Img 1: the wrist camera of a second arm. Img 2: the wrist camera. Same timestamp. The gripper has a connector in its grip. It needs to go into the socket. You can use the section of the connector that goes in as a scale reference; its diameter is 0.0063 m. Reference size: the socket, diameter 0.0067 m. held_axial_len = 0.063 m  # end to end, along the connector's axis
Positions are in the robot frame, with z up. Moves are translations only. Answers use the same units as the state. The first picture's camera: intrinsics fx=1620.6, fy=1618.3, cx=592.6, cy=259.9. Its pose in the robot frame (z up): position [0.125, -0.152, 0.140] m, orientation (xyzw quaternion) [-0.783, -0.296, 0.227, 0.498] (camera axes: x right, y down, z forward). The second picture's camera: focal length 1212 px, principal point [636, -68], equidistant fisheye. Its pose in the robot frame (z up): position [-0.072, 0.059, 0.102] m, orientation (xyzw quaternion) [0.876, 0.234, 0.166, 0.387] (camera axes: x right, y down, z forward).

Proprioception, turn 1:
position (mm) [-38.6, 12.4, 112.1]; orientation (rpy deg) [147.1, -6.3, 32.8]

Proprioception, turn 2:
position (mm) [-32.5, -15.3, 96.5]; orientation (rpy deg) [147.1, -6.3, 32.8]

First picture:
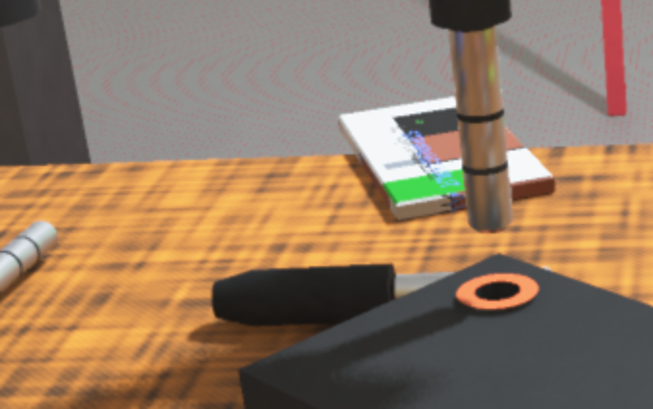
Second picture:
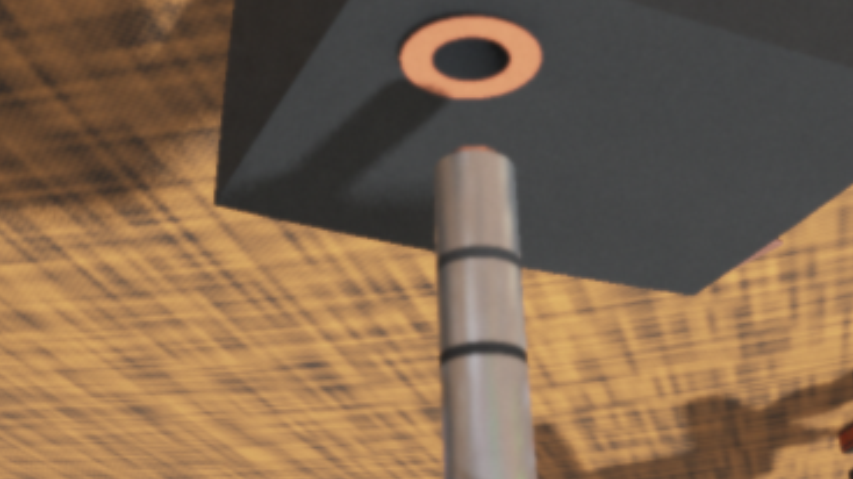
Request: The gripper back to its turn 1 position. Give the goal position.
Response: [-38.6, 12.4, 112.1]
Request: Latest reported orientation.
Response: [147.1, -6.3, 32.8]
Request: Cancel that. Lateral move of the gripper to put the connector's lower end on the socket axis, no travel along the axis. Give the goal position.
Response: [-32.4, -15.3, 96.5]
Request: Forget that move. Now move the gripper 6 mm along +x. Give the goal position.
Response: [-26.5, -15.3, 96.5]
